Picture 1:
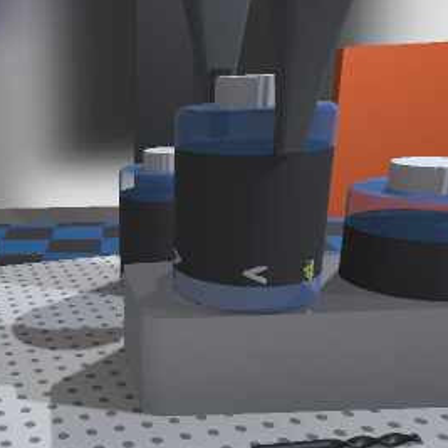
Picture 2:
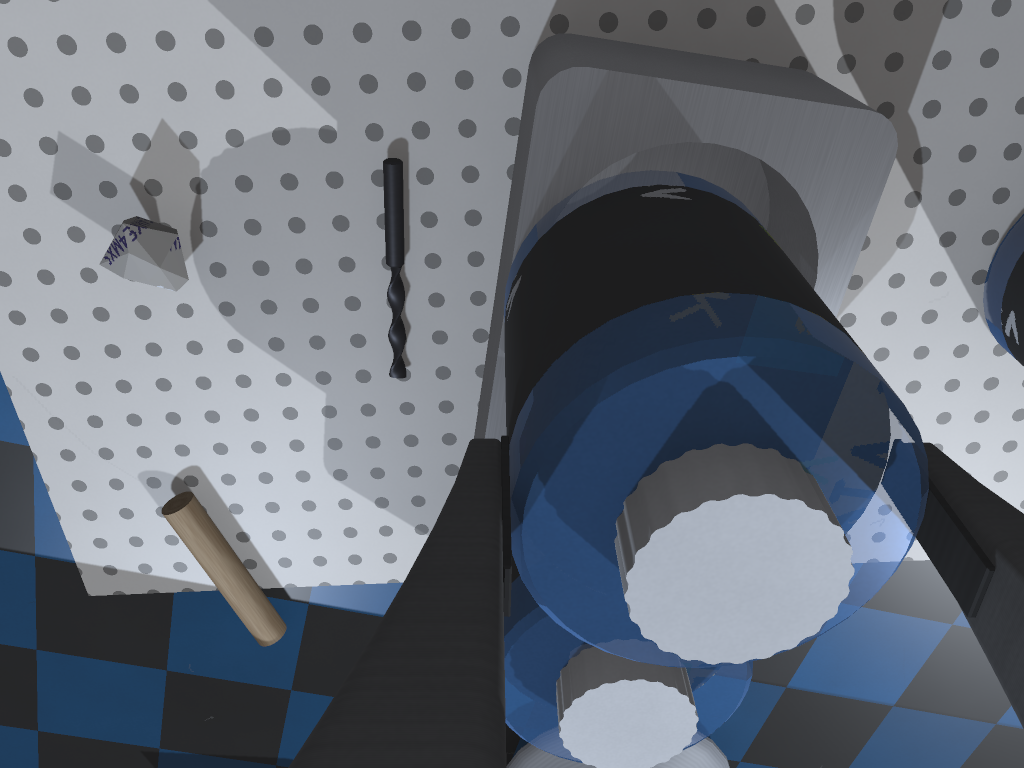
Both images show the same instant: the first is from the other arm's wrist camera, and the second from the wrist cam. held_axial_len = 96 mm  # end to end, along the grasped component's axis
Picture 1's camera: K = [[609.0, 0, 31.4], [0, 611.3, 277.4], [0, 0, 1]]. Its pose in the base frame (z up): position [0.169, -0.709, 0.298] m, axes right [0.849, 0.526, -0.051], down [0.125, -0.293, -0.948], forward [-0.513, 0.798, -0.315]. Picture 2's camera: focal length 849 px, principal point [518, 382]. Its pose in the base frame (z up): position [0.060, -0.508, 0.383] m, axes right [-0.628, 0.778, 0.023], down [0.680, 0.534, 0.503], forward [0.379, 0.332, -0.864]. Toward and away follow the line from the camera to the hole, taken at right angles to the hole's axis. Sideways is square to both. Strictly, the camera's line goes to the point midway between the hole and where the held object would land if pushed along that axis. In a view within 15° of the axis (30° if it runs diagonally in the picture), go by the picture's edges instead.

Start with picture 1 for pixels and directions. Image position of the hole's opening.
[224, 284]
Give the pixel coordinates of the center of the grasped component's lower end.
[242, 289]
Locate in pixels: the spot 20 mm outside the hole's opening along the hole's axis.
[227, 245]
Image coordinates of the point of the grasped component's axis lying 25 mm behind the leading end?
[245, 238]
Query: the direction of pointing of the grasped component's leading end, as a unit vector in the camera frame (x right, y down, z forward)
[0.05, 0.95, 0.31]
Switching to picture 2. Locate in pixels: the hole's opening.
[677, 282]
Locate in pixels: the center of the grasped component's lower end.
[640, 302]
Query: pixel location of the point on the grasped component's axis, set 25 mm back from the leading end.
[657, 351]
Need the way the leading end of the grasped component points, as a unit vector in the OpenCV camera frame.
[-0.02, -0.50, 0.86]
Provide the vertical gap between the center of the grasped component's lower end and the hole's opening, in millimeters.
0.1
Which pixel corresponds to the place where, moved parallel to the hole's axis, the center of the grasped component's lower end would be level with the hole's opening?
[640, 302]
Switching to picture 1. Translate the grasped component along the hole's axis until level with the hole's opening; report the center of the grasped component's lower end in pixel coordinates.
[242, 289]
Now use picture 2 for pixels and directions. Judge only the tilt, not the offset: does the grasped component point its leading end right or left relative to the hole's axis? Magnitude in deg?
0.0 degrees
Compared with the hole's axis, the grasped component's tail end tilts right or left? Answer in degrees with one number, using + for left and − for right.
0.0
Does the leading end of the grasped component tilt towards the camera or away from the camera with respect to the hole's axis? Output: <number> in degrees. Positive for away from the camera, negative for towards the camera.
0.0
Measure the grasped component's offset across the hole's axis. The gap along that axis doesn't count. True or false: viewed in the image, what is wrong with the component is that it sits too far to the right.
False
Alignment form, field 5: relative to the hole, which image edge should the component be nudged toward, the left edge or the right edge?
Right edge
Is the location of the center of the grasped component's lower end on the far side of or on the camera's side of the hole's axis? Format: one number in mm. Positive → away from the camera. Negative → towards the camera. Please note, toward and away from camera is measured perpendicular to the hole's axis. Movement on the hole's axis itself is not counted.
+1.1
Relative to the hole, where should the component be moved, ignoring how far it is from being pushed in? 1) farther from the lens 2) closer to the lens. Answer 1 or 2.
2
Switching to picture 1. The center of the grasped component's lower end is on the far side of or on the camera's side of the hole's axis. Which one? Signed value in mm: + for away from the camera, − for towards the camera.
-5.6
